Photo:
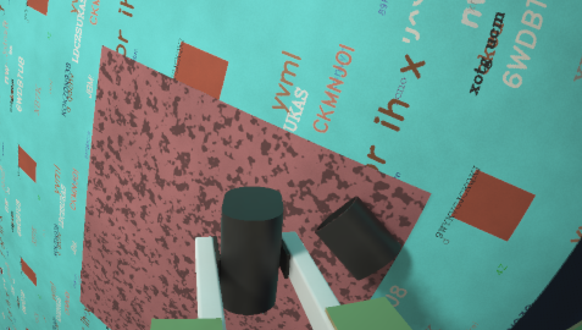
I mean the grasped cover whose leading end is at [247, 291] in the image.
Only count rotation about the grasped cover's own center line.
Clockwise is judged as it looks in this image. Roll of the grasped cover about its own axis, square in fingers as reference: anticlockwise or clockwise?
clockwise

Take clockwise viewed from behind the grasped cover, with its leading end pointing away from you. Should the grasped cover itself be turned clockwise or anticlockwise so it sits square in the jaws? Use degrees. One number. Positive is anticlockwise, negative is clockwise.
10

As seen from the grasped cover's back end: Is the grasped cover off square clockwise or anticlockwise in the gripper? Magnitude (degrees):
clockwise, 10°
